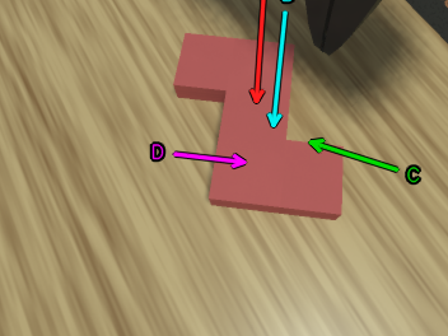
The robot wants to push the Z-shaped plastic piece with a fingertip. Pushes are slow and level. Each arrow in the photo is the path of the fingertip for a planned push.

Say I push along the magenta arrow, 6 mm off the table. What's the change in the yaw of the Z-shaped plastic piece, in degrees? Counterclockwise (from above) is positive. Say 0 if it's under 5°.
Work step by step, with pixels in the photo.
The push goes from [175, 154] to [243, 162].
In the photo, it goes mostly right.
The center of mass is at [255, 120].
The push's line passes below the center of mass.
Pushing right, below the center of mass, turns it counterclockwise.
Answer: 20
